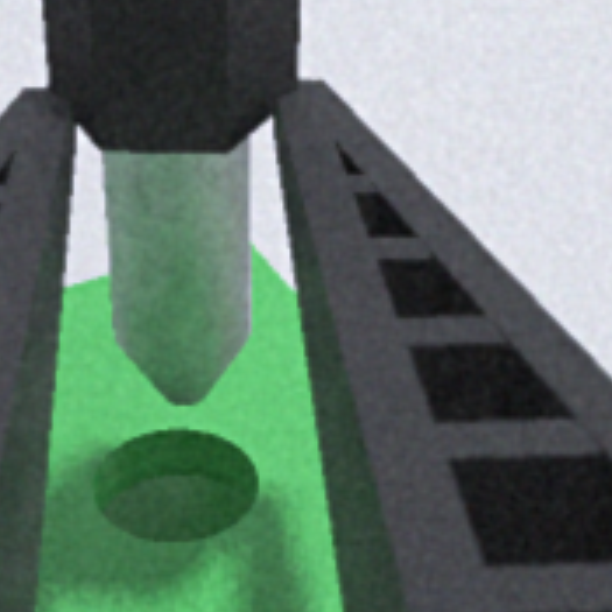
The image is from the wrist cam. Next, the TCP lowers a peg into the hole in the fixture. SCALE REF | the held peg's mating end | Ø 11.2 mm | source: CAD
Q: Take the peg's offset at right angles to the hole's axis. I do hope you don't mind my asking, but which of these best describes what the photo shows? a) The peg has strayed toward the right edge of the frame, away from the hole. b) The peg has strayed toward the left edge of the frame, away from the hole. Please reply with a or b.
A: a
